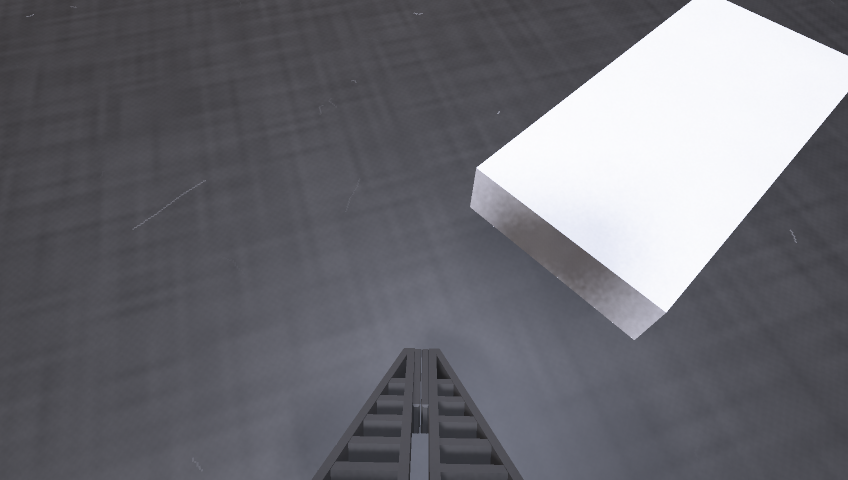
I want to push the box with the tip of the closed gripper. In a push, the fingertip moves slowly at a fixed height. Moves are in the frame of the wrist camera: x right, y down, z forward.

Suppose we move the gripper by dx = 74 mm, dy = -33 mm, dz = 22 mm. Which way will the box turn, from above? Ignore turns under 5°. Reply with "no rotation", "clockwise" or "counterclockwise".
counterclockwise

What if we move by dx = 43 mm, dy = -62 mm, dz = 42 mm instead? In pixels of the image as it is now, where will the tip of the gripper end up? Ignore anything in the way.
(549, 142)
